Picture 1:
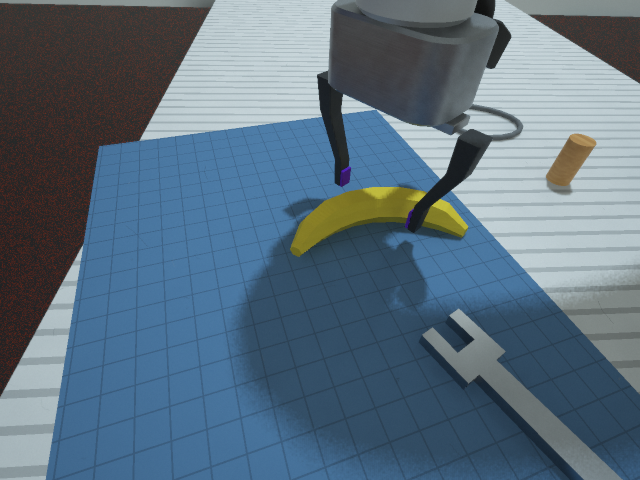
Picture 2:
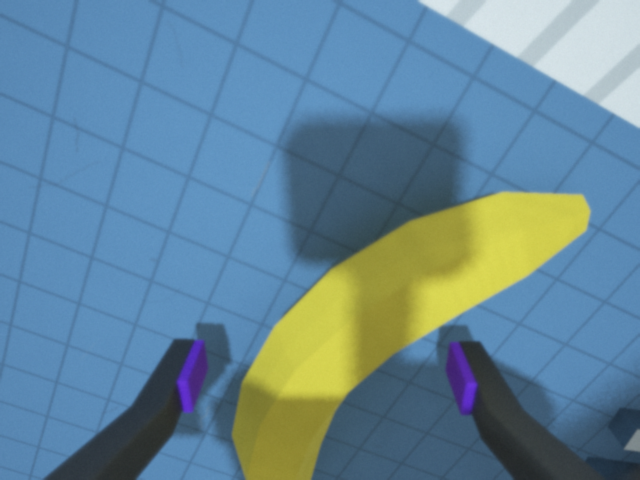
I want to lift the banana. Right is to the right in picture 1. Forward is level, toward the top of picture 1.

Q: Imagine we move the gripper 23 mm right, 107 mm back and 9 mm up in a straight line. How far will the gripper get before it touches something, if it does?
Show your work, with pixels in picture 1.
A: Path of the gripper's tip: (375, 203) to (438, 317)
Height above the table: 15 mm to 23 mm
After 13 mm, a finger hits the banana at (346, 196).
Answer: About 13 mm
